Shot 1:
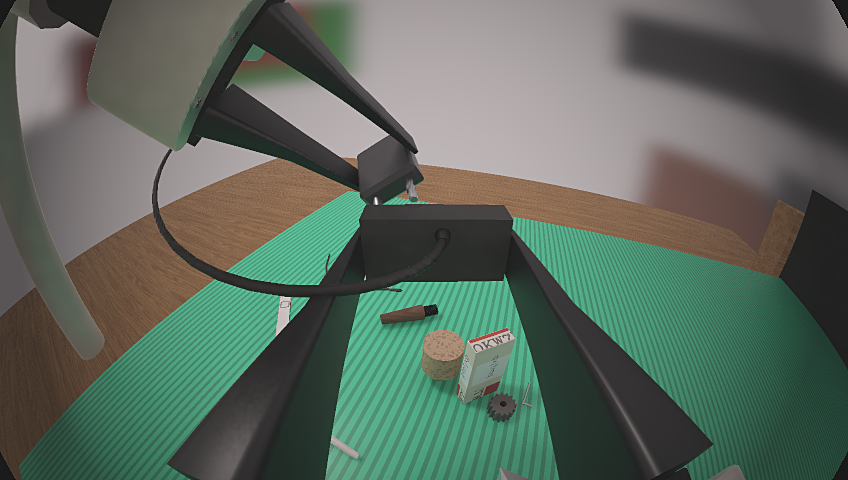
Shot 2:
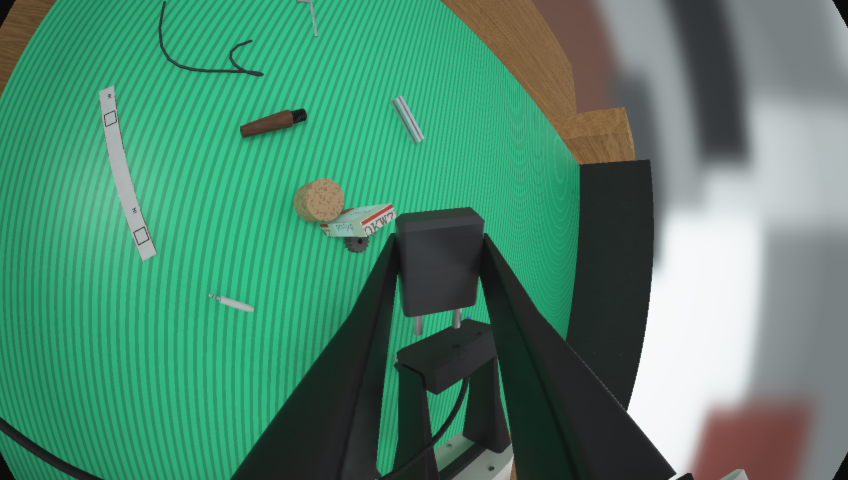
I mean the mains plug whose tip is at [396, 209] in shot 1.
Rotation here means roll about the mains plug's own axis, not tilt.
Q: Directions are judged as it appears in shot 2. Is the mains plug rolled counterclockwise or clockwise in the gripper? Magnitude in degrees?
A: 15° counterclockwise
